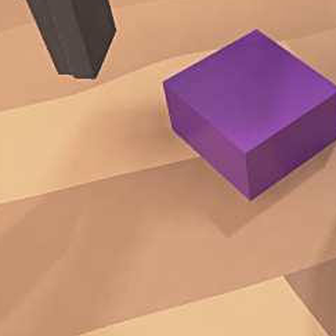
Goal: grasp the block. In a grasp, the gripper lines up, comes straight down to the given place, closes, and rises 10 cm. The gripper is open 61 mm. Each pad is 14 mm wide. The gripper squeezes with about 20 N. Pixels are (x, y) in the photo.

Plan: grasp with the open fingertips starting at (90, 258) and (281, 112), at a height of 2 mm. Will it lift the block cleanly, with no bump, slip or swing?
No.
